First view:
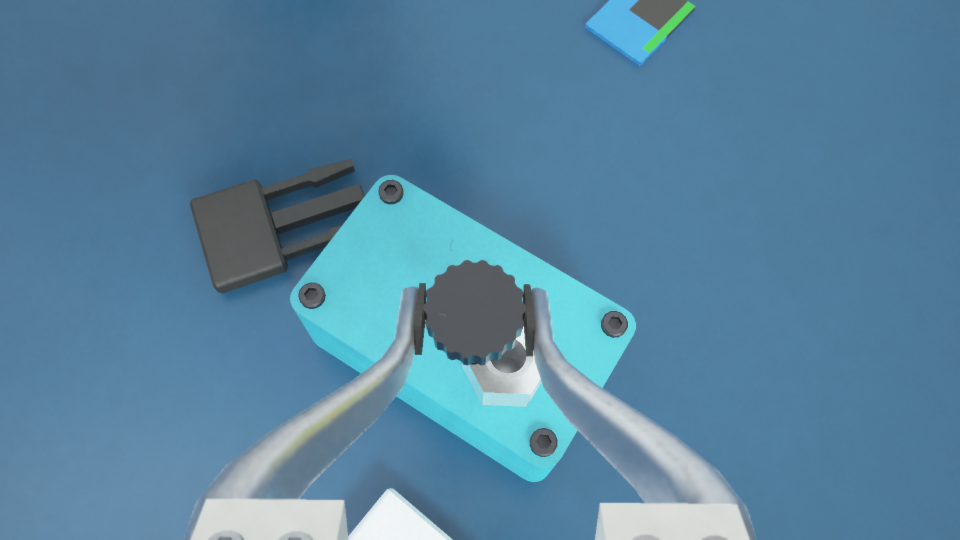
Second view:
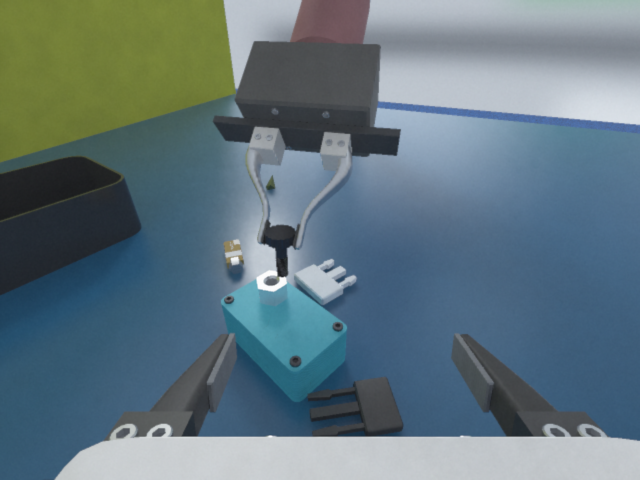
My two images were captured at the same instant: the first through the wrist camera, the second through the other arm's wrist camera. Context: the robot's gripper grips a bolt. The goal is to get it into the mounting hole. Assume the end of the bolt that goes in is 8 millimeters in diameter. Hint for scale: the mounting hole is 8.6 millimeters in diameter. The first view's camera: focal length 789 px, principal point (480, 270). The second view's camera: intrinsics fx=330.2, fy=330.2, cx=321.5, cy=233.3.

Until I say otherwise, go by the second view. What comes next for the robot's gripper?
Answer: Swing the bolt's top 2.2 degrees towards the camera, pivoting on its leading end. Shift the bolt 7.7 mm left and 2.5 mm away from the camera. Then push it straight in.
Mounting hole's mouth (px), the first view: (508, 353)
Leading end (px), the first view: (474, 348)
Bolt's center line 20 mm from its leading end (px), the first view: (474, 325)
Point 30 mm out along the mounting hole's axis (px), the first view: (516, 313)
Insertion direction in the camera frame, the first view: [-0.02, 0.37, 0.93]
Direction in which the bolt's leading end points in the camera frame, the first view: [-0.01, 0.32, 0.95]
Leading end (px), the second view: (282, 274)
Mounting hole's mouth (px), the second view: (271, 280)
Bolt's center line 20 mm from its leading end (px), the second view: (281, 249)
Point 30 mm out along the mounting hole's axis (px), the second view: (267, 244)
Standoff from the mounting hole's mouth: 6.3 mm
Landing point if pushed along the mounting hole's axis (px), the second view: (283, 281)
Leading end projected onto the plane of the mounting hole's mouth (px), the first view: (473, 355)
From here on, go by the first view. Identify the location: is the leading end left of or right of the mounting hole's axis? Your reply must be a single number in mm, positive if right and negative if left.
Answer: -8.0
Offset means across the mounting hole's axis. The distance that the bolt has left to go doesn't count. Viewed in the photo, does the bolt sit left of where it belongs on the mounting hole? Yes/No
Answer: Yes
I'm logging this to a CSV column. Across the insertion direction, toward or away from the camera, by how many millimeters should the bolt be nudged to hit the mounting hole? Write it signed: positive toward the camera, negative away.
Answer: -1.6
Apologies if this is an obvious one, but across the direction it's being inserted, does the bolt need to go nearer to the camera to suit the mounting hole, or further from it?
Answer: further
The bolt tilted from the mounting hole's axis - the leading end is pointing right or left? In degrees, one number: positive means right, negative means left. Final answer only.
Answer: 0.3
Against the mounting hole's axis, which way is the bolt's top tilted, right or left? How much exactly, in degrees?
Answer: 0.3 degrees left
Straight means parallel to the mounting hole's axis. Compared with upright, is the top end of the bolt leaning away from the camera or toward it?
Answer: toward
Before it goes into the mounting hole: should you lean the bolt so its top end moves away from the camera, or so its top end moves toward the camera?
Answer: away
